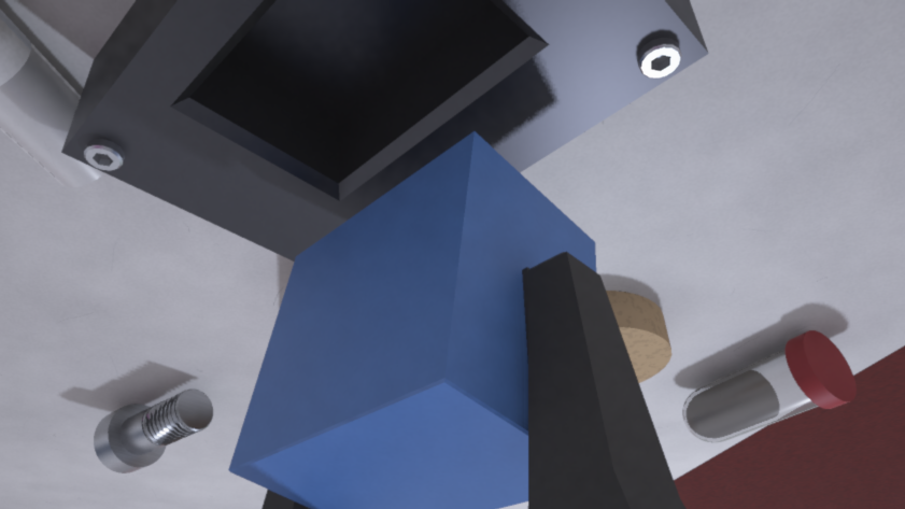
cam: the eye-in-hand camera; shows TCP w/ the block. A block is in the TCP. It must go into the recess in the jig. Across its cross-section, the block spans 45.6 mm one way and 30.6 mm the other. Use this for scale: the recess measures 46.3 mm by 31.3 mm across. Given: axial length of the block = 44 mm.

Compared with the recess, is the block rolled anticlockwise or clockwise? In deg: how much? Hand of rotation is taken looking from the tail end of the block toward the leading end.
0°
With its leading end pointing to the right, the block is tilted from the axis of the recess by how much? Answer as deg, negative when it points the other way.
8
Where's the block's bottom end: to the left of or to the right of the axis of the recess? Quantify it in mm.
14 mm right
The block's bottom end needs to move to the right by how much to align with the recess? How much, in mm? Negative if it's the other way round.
-14
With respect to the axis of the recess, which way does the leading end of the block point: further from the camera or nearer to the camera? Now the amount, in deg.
6° further
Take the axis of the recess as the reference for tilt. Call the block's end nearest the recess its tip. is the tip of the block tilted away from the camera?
yes
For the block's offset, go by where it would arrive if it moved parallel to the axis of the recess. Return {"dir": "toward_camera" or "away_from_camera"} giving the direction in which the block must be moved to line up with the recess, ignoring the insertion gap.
{"dir": "toward_camera"}
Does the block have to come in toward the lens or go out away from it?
in
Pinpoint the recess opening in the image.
(352, 76)
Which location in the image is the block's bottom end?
(438, 248)
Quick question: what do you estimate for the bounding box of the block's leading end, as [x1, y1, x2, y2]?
[296, 129, 595, 332]
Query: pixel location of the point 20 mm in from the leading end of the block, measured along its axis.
(424, 339)
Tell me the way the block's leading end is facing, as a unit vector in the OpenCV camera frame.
[0.12, -0.77, 0.62]
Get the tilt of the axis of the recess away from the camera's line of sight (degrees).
41
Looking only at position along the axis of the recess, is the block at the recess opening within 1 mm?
No
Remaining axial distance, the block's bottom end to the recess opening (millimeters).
14 mm
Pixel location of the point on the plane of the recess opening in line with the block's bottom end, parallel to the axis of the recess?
(435, 190)
